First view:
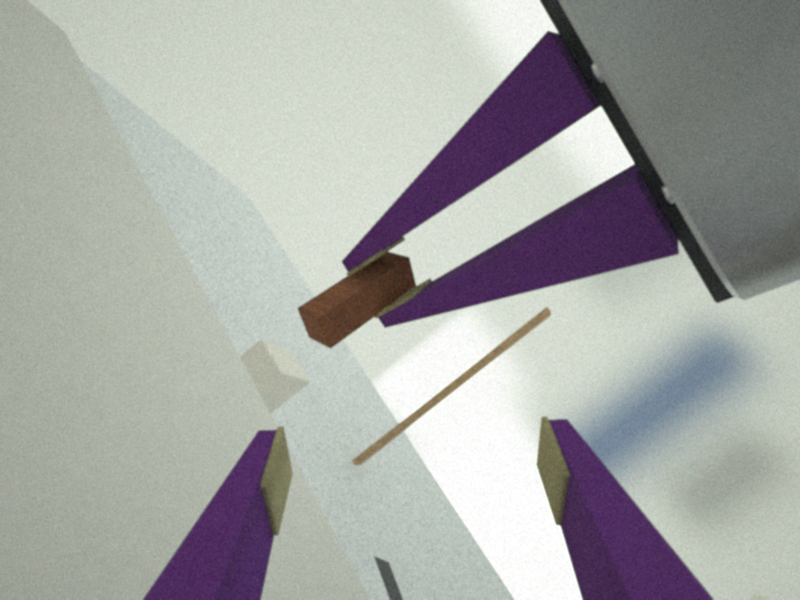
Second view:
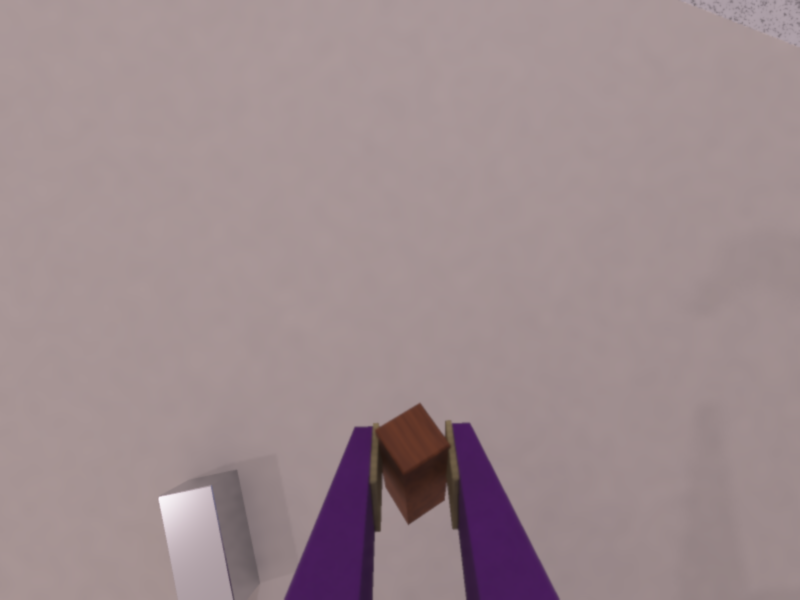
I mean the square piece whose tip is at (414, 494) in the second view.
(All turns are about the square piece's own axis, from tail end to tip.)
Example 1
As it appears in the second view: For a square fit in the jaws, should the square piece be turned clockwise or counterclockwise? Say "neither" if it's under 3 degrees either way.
clockwise
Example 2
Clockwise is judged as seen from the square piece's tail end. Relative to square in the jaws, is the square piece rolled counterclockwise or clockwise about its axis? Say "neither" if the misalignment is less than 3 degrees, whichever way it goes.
counterclockwise
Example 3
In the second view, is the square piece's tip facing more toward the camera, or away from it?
away
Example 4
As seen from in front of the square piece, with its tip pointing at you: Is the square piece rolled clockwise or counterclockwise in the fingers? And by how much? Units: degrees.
clockwise, 31 degrees
